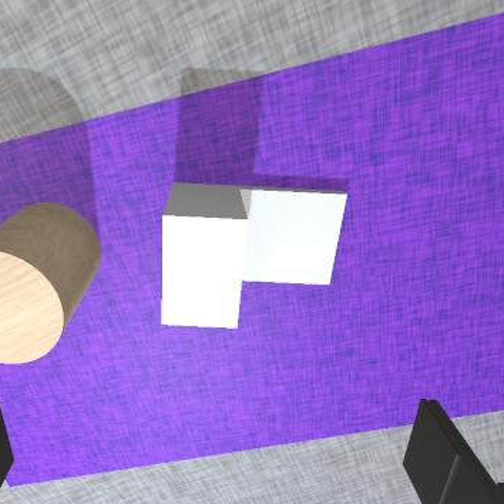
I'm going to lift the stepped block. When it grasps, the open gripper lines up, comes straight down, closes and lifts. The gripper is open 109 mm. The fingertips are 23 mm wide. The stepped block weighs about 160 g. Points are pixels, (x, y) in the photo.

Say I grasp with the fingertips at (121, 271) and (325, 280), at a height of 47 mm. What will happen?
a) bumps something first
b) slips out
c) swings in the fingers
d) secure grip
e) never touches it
d
